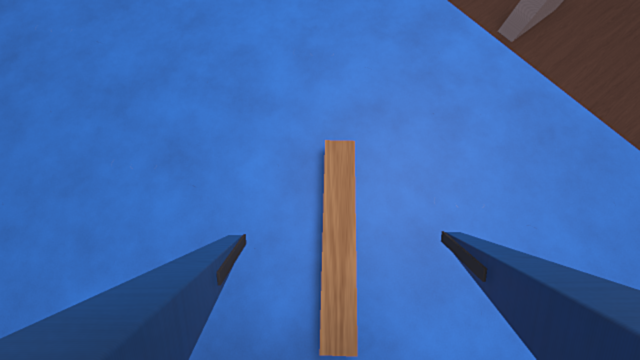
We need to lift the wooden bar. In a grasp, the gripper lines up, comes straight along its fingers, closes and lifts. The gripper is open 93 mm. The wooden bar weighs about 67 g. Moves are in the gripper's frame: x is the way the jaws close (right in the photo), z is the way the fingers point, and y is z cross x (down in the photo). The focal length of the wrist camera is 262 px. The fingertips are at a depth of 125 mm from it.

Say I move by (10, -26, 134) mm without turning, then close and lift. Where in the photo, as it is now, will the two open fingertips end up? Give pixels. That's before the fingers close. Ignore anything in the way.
(293, 154) and (390, 152)

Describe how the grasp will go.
The fingers miss it, and close on air.

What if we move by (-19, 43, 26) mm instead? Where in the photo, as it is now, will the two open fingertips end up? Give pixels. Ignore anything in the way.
(232, 287) and (384, 285)

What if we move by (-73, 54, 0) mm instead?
(114, 336) and (292, 334)

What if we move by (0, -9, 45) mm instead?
(264, 195) and (410, 193)

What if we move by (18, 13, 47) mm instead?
(294, 226) and (435, 224)
